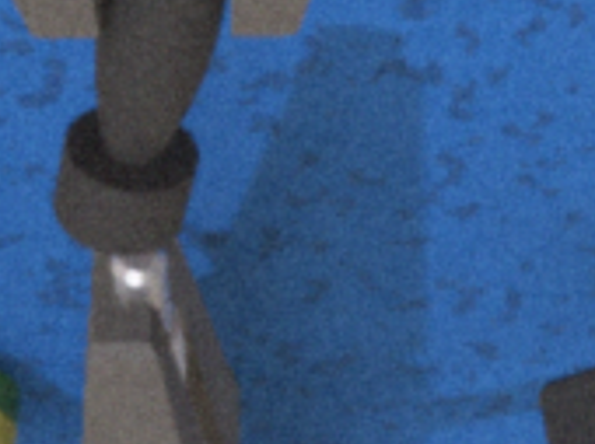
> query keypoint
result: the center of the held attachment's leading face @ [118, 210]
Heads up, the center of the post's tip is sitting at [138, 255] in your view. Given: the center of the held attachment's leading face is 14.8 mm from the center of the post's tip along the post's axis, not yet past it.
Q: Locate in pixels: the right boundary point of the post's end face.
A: [156, 252]
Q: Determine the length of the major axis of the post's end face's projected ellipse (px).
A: 38 px
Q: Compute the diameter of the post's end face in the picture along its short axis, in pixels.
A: 33 px
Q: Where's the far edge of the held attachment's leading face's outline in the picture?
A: [108, 166]
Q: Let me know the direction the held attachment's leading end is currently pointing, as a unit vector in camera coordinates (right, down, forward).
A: [-0.22, 0.81, 0.54]
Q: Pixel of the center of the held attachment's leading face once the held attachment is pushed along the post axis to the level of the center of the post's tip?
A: [126, 266]
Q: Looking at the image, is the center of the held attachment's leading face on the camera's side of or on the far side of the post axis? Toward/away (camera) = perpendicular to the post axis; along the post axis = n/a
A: camera's side
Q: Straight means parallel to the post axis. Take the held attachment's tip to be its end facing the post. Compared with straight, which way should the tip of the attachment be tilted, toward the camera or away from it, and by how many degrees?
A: Away from the camera, 16°
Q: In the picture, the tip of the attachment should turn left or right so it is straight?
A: right
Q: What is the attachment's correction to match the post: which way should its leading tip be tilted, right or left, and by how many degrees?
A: Right, 15 degrees
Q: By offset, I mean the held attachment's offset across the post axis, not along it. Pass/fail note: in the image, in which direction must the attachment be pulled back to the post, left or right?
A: Right
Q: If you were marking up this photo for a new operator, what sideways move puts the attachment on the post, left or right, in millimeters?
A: Right, 2 mm
